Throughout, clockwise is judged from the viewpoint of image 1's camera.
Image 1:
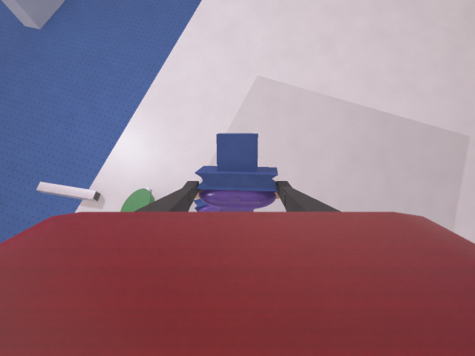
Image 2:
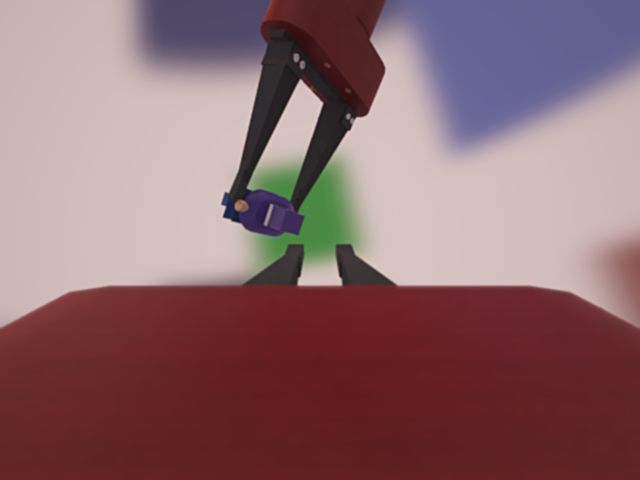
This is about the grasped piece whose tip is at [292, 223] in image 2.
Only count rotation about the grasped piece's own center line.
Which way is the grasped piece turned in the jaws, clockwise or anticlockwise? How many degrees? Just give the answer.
clockwise, 6.5°
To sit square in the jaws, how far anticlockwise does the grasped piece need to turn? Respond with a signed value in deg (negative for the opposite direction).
+6.5
